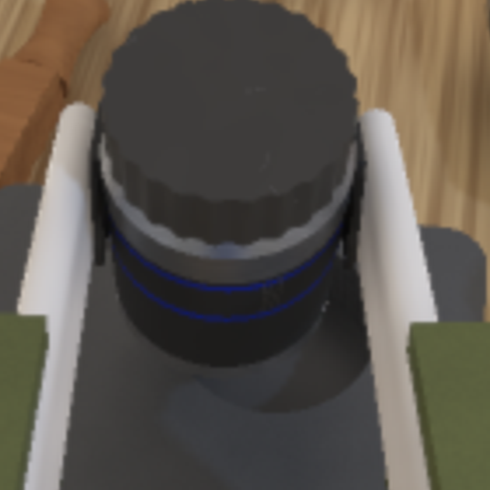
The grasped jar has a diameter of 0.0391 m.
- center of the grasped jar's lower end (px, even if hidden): (222, 286)
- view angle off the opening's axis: 30°
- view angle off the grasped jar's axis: 28°
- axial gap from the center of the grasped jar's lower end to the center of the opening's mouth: 15.9 mm
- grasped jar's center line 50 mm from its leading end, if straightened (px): (206, 110)
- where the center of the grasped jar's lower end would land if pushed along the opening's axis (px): (226, 329)
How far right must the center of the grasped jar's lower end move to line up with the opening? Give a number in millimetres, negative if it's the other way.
10.0
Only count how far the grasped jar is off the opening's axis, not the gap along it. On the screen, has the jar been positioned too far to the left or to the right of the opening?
It has been positioned too far to the left.
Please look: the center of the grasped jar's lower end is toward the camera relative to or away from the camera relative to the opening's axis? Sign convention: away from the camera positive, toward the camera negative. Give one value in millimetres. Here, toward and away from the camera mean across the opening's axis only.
-1.1
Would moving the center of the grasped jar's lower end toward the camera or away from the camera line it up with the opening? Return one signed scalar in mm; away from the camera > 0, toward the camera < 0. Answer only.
1.1
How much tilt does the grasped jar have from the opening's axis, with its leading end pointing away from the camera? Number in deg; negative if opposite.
5
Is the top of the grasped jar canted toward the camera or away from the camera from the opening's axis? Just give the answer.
toward
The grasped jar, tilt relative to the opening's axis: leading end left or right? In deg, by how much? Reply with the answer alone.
left, 4°
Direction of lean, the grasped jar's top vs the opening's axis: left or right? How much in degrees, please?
right, 4°
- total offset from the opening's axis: 10.1 mm
